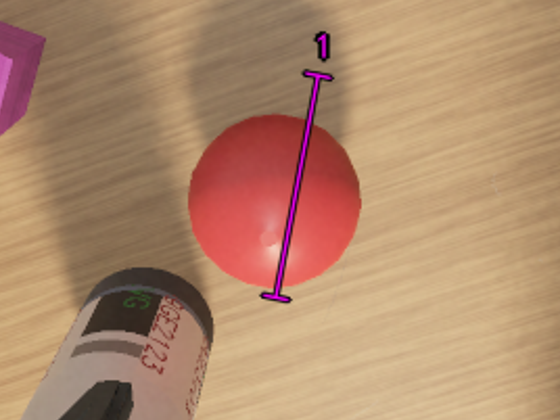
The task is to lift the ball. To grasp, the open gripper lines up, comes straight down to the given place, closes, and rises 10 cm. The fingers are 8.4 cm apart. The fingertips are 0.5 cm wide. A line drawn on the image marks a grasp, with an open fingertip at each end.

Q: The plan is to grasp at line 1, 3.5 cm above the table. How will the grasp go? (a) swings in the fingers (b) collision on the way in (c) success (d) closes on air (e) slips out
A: c
